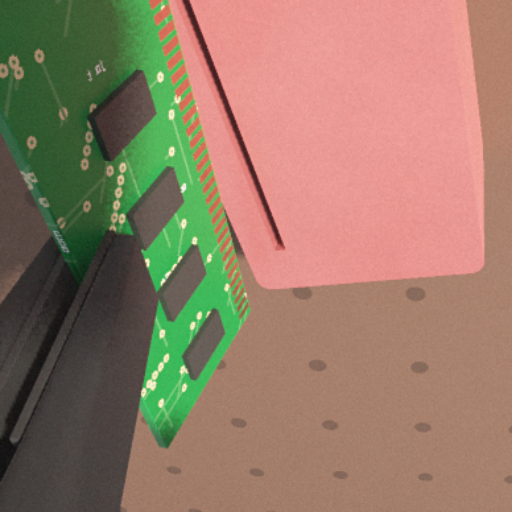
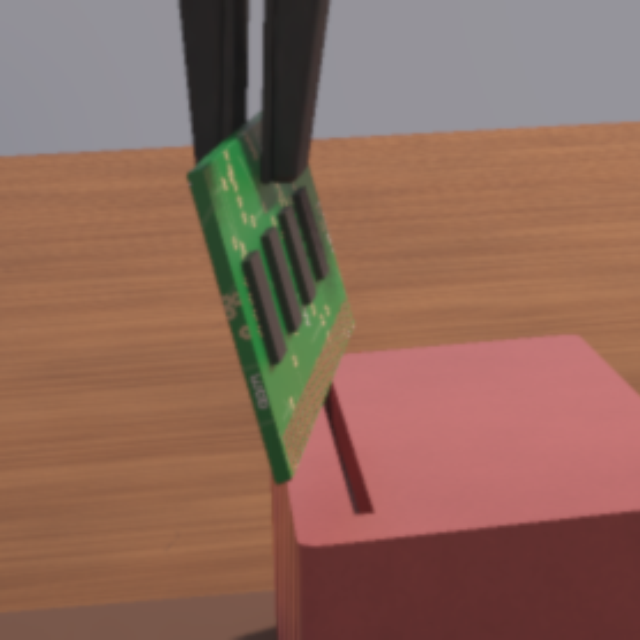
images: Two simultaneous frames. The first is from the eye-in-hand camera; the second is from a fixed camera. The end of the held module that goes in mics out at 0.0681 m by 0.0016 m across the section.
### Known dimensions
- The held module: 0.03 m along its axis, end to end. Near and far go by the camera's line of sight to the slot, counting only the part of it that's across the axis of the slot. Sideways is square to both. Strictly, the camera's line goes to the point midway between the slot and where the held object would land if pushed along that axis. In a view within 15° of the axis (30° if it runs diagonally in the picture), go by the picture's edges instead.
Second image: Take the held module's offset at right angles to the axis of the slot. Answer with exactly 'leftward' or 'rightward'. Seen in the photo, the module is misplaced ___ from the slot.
leftward
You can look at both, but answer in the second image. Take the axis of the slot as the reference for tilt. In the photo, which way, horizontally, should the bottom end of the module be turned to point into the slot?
Left
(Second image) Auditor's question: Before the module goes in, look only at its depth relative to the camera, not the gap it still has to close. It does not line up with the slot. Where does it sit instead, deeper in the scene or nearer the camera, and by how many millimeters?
Nearer the camera, 9 mm
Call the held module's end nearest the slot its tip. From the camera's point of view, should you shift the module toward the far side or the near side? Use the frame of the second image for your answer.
The far side
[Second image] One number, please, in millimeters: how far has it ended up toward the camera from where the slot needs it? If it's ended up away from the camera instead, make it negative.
+9 mm
